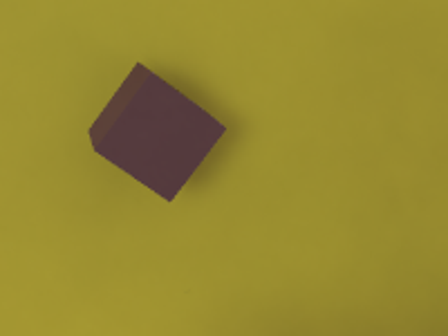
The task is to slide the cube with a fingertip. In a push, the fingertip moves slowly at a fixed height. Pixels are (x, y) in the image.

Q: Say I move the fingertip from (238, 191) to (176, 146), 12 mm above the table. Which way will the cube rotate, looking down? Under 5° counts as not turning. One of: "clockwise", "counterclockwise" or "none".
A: none
